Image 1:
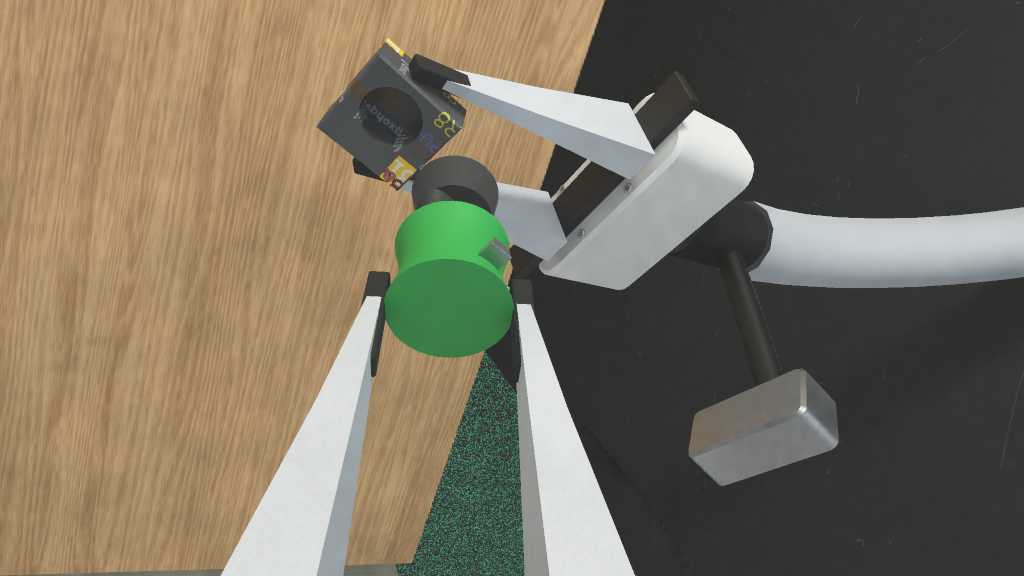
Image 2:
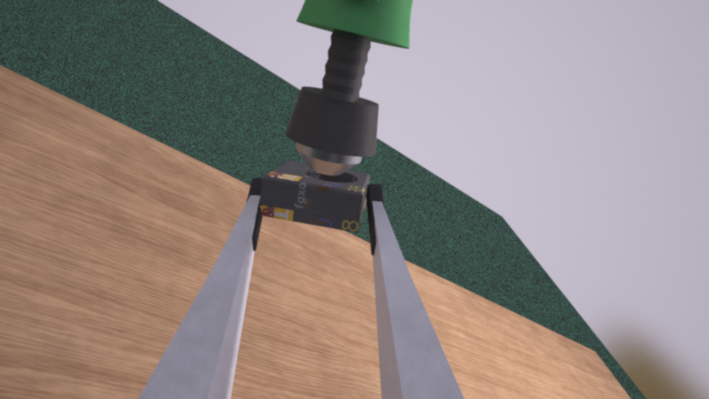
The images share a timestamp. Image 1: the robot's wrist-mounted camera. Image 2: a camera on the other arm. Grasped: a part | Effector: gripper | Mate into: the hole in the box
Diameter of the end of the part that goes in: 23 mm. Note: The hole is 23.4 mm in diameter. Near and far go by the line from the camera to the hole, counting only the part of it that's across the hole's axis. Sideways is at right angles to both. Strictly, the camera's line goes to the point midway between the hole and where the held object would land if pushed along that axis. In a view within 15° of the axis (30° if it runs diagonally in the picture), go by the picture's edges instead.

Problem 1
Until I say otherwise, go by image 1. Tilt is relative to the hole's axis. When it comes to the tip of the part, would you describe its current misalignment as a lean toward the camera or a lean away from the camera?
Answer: Away
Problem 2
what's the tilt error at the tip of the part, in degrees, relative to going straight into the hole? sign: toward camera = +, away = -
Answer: -3°
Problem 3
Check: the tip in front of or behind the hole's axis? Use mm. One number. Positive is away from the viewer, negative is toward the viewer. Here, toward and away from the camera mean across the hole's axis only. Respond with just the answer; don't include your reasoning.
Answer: 11.2
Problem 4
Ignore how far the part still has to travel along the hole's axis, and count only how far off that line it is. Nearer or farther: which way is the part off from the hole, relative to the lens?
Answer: Farther
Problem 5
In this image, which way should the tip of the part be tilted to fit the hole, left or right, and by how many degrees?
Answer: Right, 4 degrees
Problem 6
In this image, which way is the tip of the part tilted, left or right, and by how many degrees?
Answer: Left, 4 degrees
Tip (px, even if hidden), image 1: [456, 181]
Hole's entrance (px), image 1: [390, 118]
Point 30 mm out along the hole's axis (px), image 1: [373, 157]
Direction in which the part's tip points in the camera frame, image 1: [-0.05, -0.63, 0.78]
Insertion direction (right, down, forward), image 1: [0.04, -0.65, 0.76]
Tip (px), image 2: [325, 170]
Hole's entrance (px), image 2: [331, 175]
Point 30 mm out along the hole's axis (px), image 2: [340, 103]
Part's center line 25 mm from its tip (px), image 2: [340, 98]
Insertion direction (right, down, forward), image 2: [-0.15, 0.95, 0.27]
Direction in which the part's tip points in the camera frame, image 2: [-0.22, 0.92, 0.32]
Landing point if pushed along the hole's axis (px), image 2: [321, 193]
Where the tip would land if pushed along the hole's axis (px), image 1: [458, 170]
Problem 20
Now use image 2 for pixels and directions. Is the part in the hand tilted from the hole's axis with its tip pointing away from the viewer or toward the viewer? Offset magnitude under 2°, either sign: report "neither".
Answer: Away
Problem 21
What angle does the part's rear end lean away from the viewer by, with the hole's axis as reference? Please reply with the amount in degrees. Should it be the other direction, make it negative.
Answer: -3
